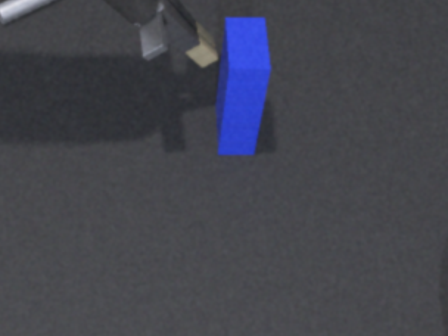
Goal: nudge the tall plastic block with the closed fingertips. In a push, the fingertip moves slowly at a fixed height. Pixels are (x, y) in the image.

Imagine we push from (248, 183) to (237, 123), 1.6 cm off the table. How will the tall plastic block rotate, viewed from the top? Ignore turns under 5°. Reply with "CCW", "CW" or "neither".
neither
